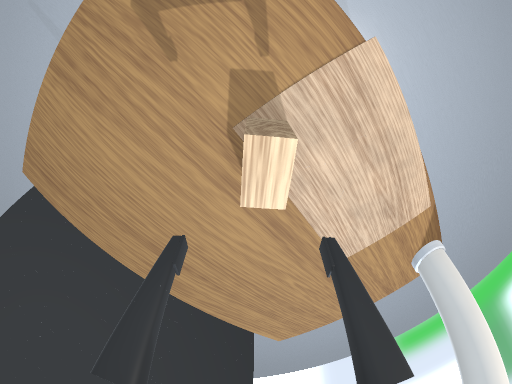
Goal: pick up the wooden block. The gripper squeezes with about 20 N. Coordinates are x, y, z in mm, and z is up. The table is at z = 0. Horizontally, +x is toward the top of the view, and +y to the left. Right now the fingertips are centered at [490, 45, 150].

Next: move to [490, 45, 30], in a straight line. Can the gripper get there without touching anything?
Yes

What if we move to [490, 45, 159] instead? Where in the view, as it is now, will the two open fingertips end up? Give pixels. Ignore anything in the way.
[183, 250] and [323, 252]

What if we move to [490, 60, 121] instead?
[177, 213] and [291, 215]

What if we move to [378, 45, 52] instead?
[222, 249] and [287, 250]

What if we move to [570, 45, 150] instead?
[160, 112] and [345, 114]

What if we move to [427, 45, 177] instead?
[198, 321] and [309, 322]

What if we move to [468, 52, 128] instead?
[189, 241] and [299, 243]

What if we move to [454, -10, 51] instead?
[265, 200] and [339, 201]
